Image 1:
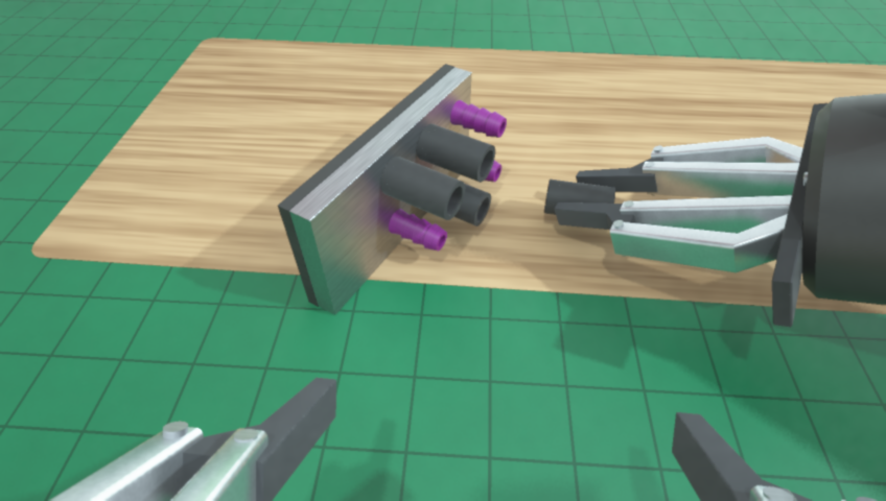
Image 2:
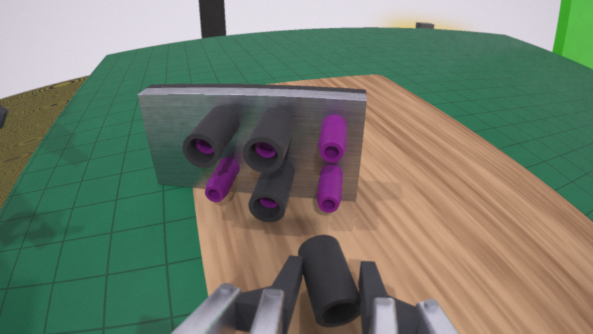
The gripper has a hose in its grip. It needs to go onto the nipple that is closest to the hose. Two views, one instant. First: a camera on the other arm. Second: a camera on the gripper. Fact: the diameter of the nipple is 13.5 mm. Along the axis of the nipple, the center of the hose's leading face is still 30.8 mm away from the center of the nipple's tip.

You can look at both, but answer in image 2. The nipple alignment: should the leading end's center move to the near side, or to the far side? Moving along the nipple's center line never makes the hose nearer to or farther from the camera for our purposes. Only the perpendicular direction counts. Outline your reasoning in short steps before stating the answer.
Image 2: leading end at (318, 249), nipple at (328, 204)
Image 1: leading end at (546, 196), nipple at (497, 173)
Let g be the gap along the axis, d the offset away from image 2's camera, and s the offset to the right in image 2
s ≈ -2.1 mm
In image 2 it looks 20.2 mm out along the axis: 0.62 g + 0.78 d + 0.01 s = 20.2
In image 1 it looks 29.1 mm out along the axis: 0.95 g + 0.2 d + 0.23 s = 29.1
Solving: g = 30.8 mm, d = 1.4 mm
=> Near side
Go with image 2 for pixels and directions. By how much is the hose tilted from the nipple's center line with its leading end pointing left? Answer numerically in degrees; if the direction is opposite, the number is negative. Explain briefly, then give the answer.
Leading end at (318, 249)
30 mm back along its center line: (336, 304)
If it were straight, that would be at (311, 306)
The difference has a component of 25.1 px right
At about 2.65 px/mm, that's 25.1 / 2.65 = 9.5 mm
Its rear end leans asin(9.5 / 30) = 18° that way, so its leading end points left
=> 18
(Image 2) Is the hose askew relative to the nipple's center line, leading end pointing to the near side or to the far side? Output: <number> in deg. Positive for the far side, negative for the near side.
1
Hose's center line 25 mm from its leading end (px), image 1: (593, 202)
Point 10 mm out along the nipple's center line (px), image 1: (513, 179)
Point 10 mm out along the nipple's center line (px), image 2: (327, 217)
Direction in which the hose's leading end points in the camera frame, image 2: [-0.18, -0.52, 0.83]
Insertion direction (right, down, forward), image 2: [0.14, -0.53, 0.84]
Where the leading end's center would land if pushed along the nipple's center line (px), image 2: (324, 206)
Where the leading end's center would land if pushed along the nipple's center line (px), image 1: (495, 177)
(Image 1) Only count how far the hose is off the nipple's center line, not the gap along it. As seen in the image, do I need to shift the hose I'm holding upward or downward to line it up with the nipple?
upward
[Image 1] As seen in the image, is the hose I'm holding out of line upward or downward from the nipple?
downward
